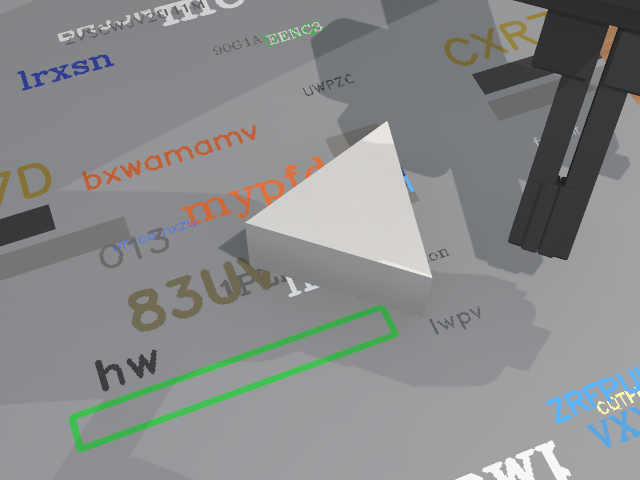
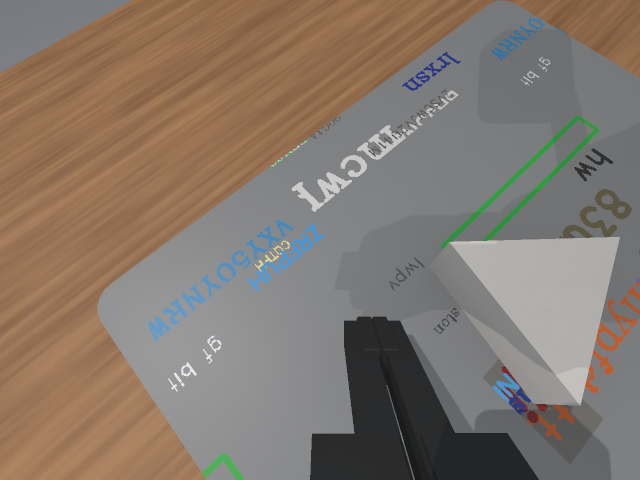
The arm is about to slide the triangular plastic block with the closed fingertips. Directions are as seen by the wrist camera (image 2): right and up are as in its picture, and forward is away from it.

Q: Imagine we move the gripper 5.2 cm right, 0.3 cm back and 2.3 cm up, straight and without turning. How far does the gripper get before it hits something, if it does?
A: About 3.6 cm

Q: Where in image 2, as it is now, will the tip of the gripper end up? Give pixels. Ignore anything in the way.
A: [502, 274]

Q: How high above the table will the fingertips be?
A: 2.9 cm
